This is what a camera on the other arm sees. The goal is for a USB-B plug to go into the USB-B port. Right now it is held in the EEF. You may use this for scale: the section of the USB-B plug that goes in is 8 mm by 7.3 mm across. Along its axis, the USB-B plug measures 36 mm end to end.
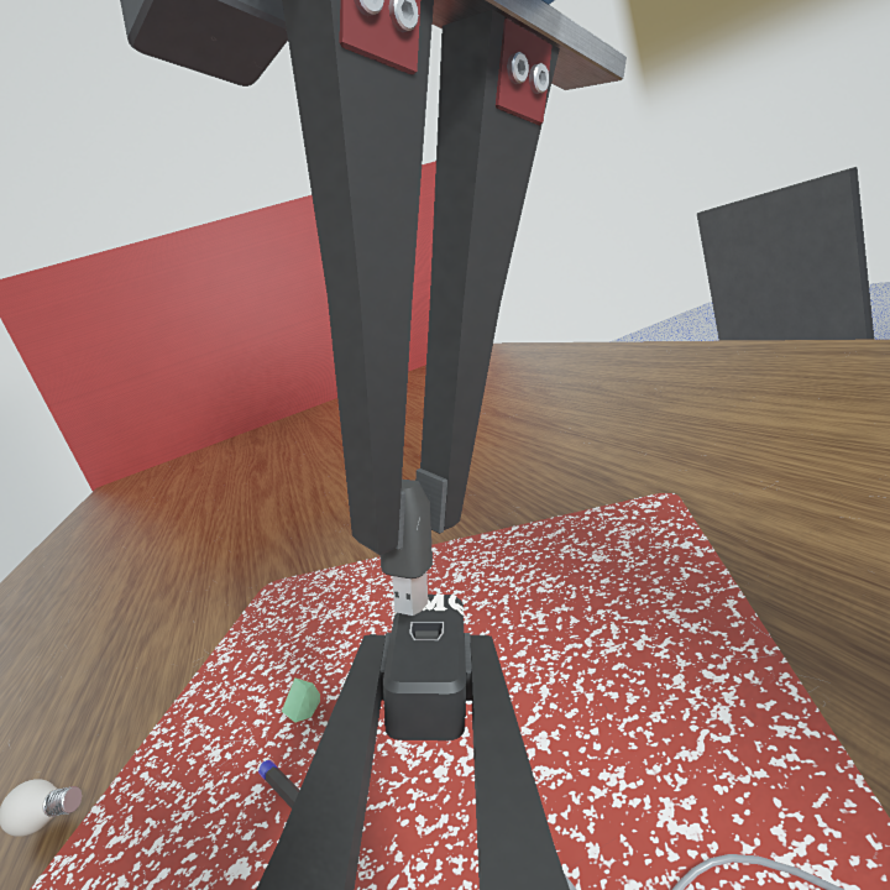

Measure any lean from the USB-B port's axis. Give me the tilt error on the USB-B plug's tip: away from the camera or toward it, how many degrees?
Toward the camera, 3.0°
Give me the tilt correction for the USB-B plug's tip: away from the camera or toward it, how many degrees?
Away from the camera, 3.0°
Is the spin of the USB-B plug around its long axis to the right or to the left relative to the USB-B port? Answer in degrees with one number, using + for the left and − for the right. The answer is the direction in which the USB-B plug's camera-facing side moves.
22.7
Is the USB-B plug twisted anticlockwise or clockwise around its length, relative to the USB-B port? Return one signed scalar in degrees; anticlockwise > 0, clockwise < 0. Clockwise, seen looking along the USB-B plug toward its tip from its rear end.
-22.7
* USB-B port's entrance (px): (426, 630)
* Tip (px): (409, 608)
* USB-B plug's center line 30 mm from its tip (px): (403, 506)
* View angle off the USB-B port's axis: 55.2°
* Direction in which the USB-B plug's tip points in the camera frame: [0.04, 0.97, 0.24]
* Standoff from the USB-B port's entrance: 7.4 mm
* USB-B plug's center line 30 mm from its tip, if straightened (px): (407, 508)
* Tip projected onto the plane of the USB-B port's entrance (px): (410, 631)
